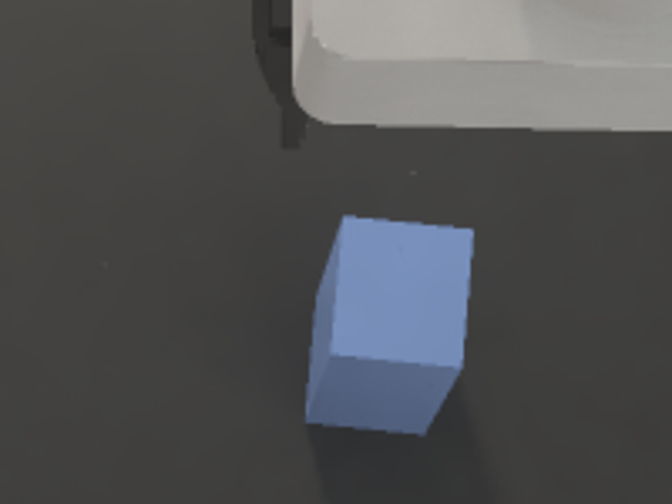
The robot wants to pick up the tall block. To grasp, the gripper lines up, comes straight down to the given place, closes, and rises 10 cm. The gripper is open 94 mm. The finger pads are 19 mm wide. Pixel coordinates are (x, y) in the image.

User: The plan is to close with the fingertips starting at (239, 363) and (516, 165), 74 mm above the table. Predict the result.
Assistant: It slips out as the fingers close.
